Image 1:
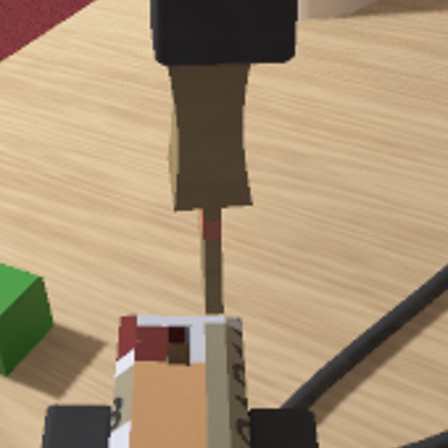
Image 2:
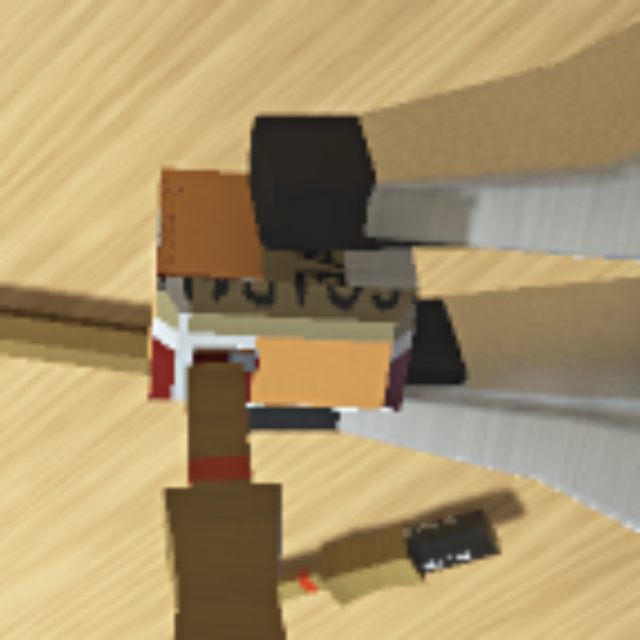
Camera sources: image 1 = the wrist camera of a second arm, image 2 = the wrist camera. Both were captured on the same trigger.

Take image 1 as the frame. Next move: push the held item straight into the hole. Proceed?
Not yet. Swing the held item's back end 2° right and 2° away from the camera, pivoting on its tip. Twist it 5° clockwise, as seen from its back end. Move the held item 4 mm left and 1 mm towards the camera. Then push it straight in.
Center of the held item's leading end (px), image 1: (212, 298)
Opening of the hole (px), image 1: (179, 345)
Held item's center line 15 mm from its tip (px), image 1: (208, 188)
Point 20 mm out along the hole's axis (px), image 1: (180, 196)
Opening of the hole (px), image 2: (225, 359)
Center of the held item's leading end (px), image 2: (214, 370)
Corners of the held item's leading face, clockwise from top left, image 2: (185, 364), (243, 361), (243, 377), (185, 380)
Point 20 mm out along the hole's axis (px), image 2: (229, 534)
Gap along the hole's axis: 5 mm
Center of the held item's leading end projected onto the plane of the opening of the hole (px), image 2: (214, 328)
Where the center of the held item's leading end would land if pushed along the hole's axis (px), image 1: (211, 336)
